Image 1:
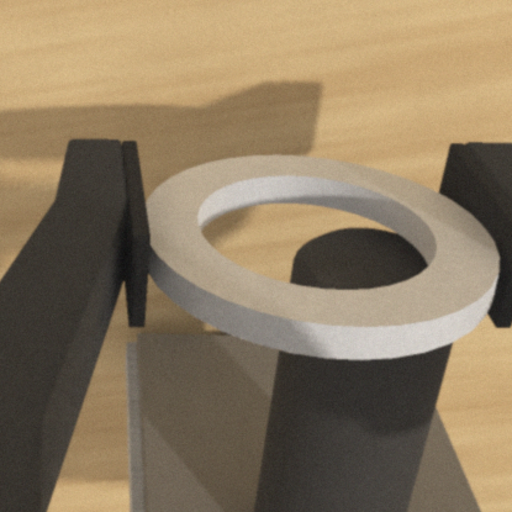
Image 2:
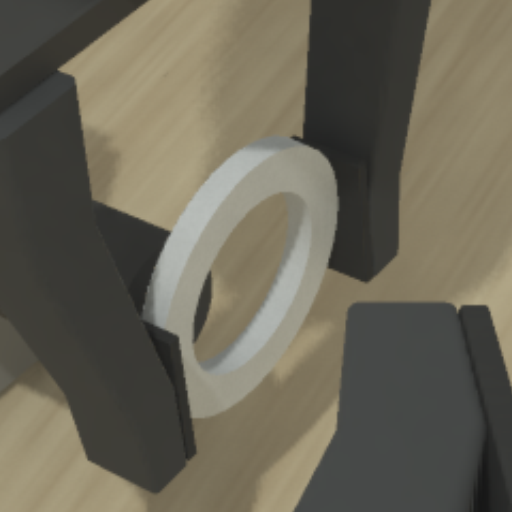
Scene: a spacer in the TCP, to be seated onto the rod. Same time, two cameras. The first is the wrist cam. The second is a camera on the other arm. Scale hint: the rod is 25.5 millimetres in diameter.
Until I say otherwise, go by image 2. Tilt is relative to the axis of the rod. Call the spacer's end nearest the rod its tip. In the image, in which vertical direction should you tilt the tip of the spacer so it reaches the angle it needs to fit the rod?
Down

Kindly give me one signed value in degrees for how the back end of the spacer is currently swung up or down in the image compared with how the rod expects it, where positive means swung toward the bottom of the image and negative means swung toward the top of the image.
+3°
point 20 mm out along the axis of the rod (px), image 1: [403, 152]
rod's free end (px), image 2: [173, 313]
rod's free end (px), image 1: [379, 267]
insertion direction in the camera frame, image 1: [-0.02, 0.88, 0.47]
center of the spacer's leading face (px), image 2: [230, 272]
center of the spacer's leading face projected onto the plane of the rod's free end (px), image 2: [213, 265]

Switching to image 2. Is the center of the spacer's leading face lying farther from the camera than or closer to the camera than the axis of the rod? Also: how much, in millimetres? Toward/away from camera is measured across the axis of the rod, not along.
farther, 6 mm

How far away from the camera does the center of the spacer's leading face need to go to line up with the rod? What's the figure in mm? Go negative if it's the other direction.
-6
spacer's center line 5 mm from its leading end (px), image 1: [314, 226]
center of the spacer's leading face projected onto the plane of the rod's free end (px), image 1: [307, 275]
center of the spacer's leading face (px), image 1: [310, 256]
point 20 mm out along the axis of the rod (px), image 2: [268, 355]

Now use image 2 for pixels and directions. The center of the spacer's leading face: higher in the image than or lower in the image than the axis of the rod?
higher
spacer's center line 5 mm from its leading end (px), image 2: [253, 284]

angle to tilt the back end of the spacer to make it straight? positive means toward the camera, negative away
+4°

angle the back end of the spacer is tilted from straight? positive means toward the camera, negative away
-4°

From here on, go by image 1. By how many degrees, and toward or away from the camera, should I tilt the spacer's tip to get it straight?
5 degrees, away from the camera.

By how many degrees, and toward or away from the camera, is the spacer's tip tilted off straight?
5 degrees, toward the camera.

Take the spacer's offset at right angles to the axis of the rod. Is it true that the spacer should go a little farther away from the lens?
Yes
